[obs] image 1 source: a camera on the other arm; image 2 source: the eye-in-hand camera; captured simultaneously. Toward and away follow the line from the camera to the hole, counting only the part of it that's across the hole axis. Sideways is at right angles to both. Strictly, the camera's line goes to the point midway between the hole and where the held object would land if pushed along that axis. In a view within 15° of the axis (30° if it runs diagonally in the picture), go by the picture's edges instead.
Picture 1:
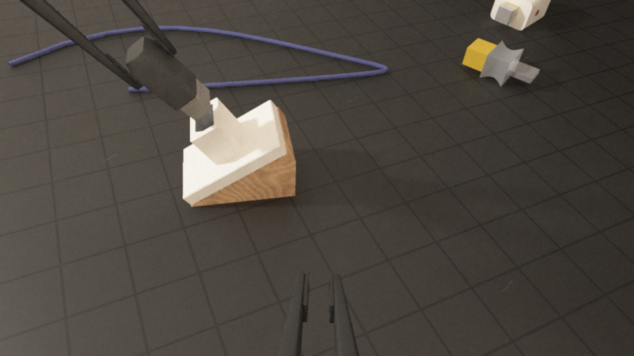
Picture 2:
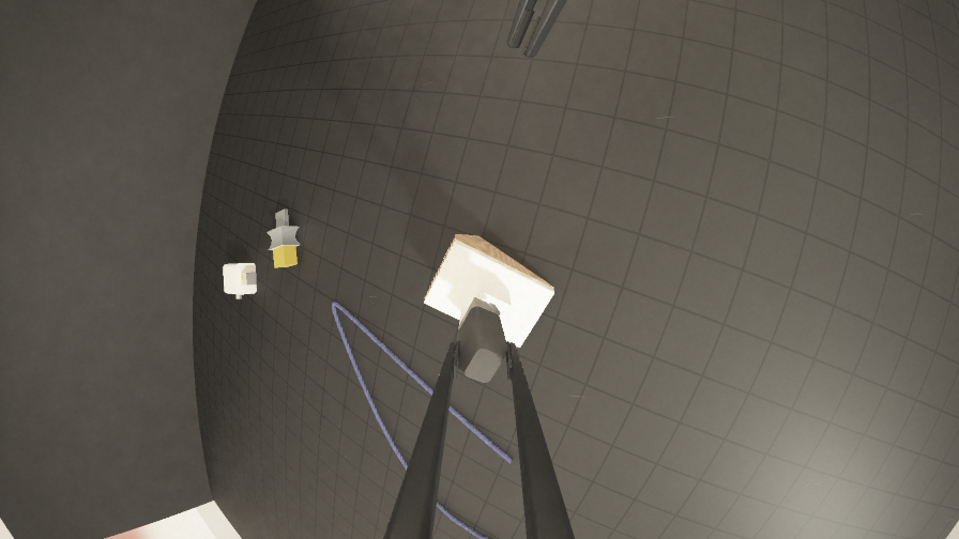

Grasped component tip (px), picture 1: (202, 106)
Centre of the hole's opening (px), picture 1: (204, 119)
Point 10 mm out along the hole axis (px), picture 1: (192, 107)
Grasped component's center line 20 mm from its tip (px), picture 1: (174, 83)
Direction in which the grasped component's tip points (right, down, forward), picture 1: [0.53, 0.49, 0.69]
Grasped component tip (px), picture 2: (476, 316)
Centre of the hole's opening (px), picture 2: (484, 318)
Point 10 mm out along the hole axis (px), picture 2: (484, 326)
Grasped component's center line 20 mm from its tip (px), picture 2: (479, 335)
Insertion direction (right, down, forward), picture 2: [0.02, -0.30, 0.95]
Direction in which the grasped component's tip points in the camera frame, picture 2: [-0.07, -0.32, 0.94]
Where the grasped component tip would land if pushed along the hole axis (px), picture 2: (477, 308)
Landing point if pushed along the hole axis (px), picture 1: (212, 117)

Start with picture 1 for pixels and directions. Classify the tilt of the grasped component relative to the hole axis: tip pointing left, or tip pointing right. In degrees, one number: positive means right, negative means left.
5

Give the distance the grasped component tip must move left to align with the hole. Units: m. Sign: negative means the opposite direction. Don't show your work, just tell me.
0.0041

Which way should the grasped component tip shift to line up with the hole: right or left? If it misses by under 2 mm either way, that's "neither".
Left

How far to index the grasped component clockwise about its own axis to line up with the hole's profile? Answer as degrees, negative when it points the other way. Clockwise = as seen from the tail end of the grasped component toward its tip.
0

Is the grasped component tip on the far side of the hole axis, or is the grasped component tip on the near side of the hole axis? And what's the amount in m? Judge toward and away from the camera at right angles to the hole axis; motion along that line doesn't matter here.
0.0054 m to the near side

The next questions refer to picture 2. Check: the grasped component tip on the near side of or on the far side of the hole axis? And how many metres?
0.0054 m to the near side

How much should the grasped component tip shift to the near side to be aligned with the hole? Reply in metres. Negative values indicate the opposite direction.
-0.0054
